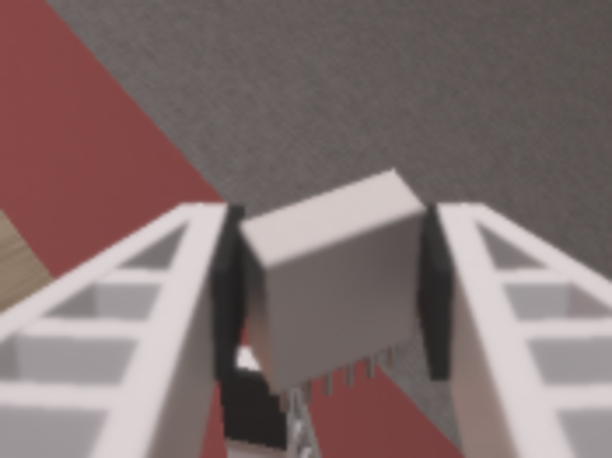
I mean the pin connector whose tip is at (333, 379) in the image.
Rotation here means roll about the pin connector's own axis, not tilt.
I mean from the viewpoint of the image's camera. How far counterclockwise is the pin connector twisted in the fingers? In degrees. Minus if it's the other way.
27

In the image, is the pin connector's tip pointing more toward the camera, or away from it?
Away

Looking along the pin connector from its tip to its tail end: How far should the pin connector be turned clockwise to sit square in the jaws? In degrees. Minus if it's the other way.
-27

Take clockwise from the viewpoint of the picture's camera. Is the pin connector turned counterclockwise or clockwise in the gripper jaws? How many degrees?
Counterclockwise, 27 degrees

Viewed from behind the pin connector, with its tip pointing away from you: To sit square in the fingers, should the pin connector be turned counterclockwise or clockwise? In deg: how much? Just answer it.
Clockwise, 27 degrees
